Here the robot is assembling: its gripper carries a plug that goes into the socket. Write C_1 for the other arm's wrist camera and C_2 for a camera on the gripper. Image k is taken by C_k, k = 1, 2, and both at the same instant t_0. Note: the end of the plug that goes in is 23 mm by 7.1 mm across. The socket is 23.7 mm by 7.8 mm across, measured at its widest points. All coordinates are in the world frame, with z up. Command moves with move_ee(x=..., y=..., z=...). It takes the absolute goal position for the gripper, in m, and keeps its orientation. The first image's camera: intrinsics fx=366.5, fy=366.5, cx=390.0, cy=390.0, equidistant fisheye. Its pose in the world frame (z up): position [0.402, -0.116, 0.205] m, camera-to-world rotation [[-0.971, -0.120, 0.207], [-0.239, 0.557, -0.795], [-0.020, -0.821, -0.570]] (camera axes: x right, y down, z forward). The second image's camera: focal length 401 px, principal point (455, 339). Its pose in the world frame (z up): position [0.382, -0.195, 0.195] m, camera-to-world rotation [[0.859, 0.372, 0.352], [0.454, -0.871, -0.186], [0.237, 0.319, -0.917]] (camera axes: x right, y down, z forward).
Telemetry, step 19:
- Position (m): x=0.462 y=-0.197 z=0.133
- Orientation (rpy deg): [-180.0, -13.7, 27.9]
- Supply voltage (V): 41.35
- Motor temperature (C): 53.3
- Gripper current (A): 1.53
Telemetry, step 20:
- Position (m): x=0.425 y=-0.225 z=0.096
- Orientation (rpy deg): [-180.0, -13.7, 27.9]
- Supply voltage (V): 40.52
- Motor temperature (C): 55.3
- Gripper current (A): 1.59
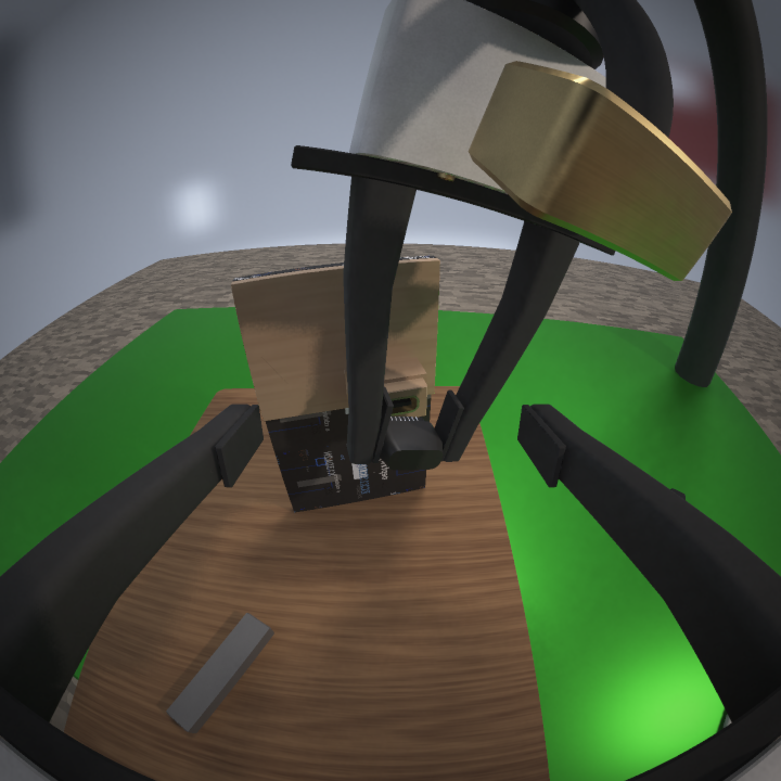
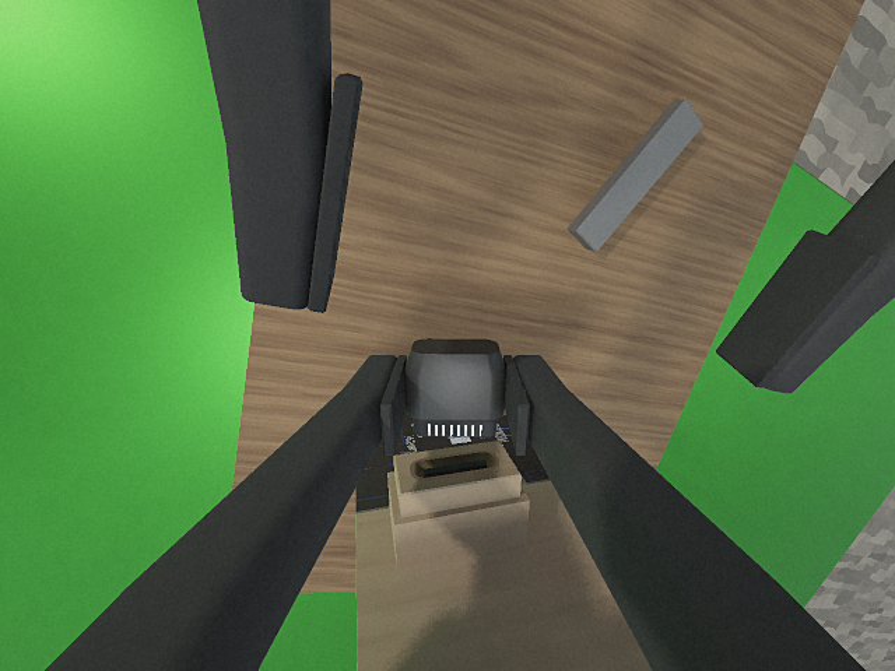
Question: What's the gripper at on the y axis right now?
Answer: -0.225 m
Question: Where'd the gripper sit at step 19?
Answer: x=0.462 y=-0.197 z=0.133
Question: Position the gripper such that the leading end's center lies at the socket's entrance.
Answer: move_ee(x=0.430, y=-0.235, z=0.096)
